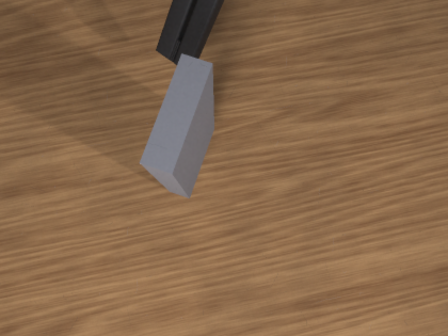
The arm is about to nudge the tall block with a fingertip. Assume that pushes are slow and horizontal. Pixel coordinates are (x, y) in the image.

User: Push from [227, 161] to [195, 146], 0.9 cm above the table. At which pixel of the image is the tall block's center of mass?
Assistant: [186, 141]

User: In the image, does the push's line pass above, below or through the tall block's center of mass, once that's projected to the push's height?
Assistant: Above it

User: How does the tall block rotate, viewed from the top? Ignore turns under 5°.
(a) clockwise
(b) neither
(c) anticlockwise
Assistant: c
